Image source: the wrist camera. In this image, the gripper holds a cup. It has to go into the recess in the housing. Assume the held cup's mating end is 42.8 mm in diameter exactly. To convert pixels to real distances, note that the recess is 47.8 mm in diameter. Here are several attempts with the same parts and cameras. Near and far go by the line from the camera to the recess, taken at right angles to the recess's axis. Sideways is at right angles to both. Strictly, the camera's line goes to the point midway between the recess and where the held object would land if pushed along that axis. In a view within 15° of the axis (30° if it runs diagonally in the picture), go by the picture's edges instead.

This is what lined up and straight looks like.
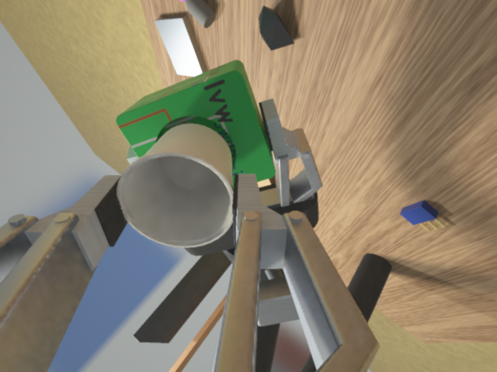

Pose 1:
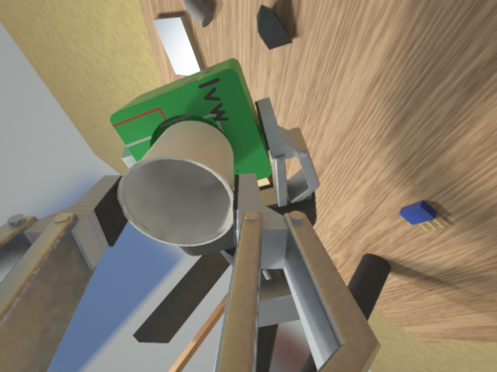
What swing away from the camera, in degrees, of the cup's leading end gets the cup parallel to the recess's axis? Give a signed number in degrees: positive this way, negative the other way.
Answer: +4
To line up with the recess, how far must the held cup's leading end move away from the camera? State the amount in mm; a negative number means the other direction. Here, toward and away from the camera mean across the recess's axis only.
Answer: +2.3
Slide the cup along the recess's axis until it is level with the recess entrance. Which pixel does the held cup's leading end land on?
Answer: [196, 153]
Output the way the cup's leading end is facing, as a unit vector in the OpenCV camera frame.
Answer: [0.01, -0.59, 0.81]

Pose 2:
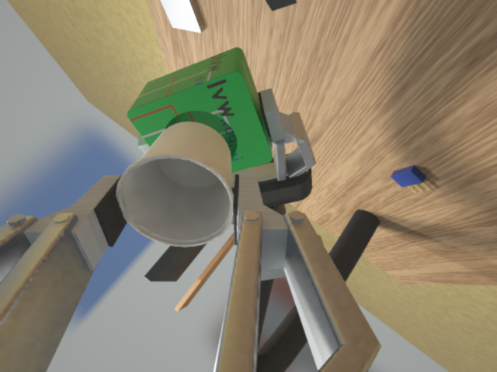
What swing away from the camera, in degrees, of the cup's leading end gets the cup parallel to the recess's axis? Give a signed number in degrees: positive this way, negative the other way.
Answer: -9
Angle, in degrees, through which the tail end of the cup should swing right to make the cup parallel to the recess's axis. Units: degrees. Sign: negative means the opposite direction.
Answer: +2
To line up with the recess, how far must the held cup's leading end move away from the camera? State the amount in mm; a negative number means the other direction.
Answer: +6.5
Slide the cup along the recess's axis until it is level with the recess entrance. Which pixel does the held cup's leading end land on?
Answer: [198, 135]
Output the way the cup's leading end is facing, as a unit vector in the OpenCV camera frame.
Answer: [-0.01, -0.57, 0.82]

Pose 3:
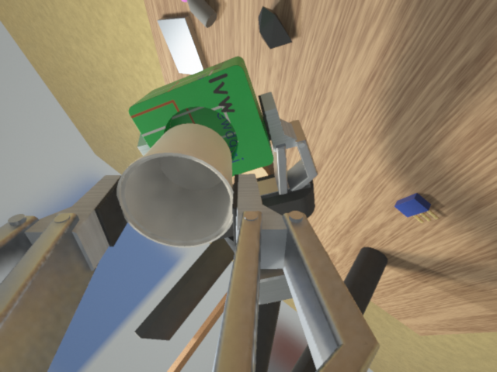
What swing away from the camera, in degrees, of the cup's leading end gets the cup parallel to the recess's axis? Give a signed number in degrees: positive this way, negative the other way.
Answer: 0
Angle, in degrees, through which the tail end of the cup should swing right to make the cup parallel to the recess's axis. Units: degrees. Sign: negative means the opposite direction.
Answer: 0
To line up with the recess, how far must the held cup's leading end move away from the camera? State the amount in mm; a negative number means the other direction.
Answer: -0.4
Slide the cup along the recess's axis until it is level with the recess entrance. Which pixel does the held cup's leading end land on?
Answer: [200, 143]
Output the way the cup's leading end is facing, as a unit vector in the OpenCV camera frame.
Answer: [-0.01, -0.54, 0.84]

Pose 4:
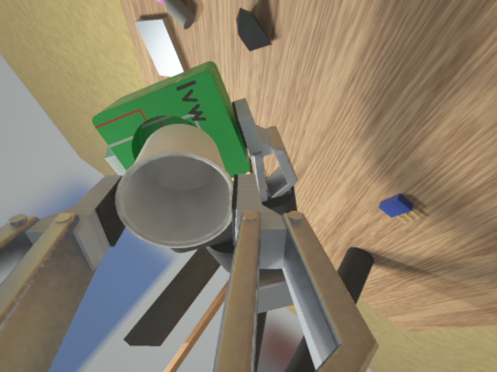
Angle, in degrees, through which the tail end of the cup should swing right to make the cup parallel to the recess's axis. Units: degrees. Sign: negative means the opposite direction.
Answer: -7
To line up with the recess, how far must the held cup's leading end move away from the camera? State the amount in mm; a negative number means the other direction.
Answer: +5.2
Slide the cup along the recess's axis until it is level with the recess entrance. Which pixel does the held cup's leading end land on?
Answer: [185, 150]
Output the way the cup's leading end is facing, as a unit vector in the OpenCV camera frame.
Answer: [-0.19, -0.53, 0.83]
